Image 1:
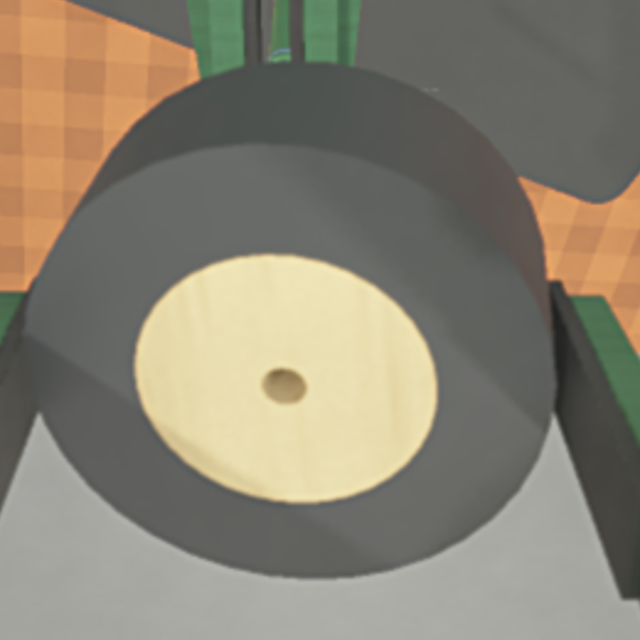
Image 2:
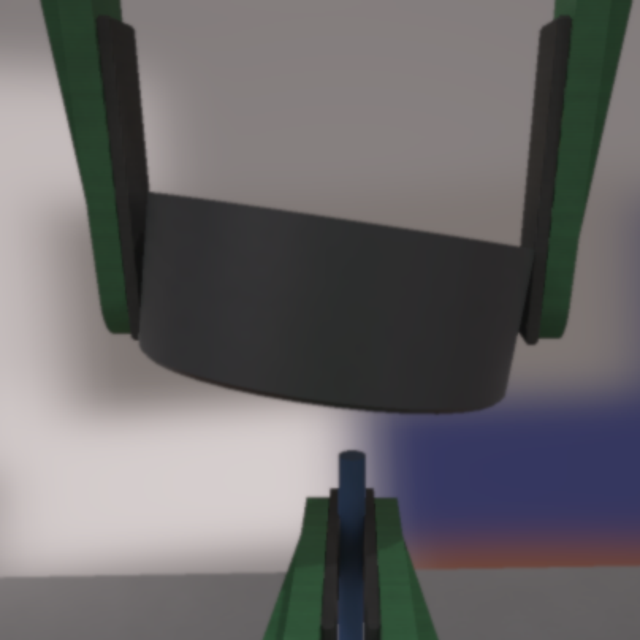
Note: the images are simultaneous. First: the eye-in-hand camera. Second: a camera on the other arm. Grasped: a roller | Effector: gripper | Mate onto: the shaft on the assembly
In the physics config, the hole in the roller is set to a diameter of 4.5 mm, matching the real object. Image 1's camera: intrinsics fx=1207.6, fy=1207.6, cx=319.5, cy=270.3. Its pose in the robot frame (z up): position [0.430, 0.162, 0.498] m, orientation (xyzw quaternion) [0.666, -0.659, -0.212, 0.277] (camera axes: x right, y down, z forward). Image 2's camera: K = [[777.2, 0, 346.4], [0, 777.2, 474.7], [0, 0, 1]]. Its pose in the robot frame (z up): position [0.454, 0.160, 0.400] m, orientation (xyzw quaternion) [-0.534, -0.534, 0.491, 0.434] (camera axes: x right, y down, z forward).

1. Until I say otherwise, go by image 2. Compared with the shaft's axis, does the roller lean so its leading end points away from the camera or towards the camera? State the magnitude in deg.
6 degrees towards

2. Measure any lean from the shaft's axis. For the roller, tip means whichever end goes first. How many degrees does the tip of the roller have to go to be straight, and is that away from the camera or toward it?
6°, away from the camera

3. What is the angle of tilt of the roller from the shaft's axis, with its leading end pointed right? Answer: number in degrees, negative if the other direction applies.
-8

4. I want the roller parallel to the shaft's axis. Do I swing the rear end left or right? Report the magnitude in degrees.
8 degrees left
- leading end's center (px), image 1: x=311, y=277
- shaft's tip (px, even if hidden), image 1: x=276, y=230
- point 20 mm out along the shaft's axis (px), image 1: x=272, y=305
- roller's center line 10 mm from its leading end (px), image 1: x=298, y=328
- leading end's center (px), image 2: x=324, y=368
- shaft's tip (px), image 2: x=352, y=455
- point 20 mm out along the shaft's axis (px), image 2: x=353, y=319
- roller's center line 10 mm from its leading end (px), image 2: x=333, y=296
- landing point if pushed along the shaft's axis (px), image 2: x=324, y=454
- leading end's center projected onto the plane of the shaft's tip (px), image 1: x=310, y=230

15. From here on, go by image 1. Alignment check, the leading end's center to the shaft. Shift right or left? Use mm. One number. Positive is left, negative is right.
4.0
